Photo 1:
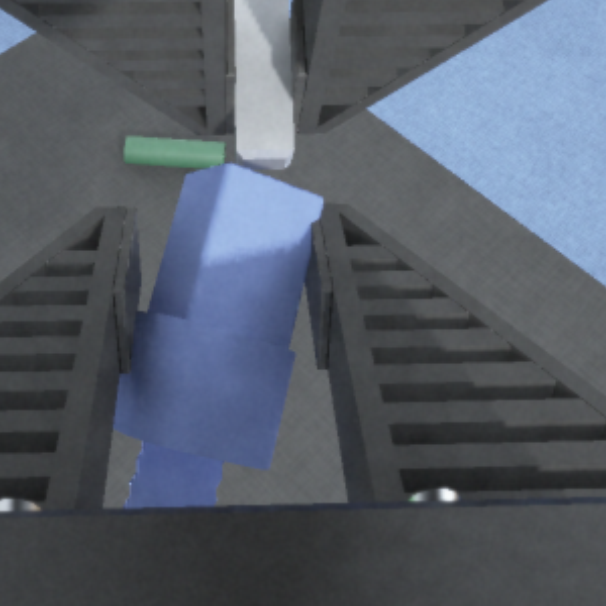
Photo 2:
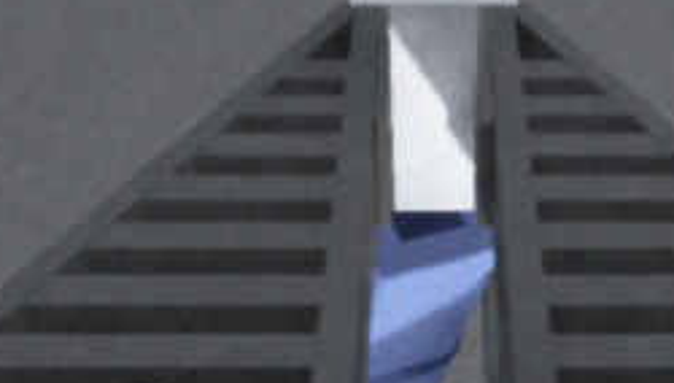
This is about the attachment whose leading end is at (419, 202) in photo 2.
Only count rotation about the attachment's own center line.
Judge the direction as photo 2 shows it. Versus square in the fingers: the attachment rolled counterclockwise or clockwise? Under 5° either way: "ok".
counterclockwise
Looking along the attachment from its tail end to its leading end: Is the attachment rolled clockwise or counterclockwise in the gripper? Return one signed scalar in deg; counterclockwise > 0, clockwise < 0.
-26
